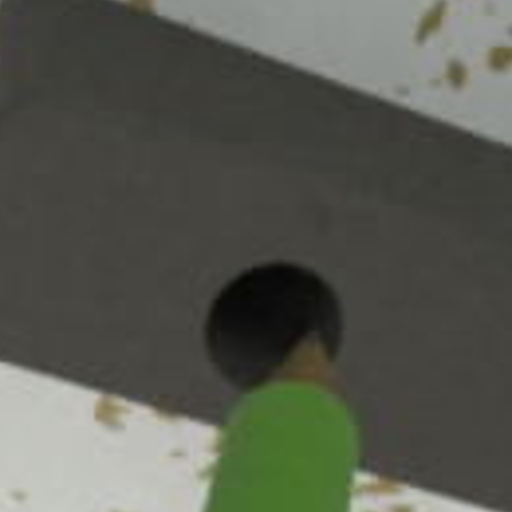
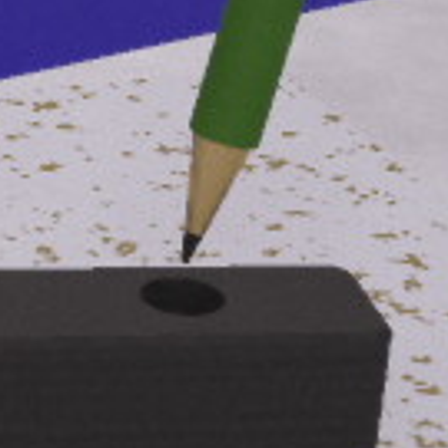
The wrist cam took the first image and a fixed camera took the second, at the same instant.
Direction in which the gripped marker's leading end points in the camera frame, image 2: [-0.24, 0.94, 0.26]
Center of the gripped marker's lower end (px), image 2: [184, 262]
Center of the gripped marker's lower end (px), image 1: [314, 334]
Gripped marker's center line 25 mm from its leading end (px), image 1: [286, 466]
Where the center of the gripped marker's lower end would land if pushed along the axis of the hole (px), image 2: [180, 308]
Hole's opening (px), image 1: [274, 330]
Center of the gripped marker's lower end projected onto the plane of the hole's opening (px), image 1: [303, 296]

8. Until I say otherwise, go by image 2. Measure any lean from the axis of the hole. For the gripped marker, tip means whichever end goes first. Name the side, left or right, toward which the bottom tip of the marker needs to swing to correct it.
right
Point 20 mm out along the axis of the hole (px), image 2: [194, 181]

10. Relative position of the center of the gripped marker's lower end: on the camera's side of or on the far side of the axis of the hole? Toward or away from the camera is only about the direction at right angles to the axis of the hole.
Camera's side
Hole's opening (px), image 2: [182, 296]
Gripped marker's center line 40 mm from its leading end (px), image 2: [258, 22]

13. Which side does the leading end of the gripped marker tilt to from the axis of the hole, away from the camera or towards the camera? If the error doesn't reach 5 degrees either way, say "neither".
Towards

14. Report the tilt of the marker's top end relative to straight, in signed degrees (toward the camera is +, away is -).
-7°

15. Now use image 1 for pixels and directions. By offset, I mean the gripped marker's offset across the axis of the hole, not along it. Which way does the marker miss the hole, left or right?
right

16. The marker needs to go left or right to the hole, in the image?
Left
